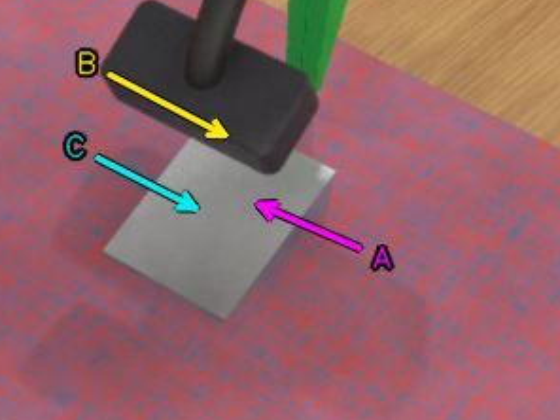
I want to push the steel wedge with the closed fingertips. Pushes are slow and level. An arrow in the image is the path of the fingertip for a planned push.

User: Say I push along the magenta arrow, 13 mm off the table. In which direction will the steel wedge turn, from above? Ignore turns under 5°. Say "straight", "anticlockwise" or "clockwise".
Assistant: straight
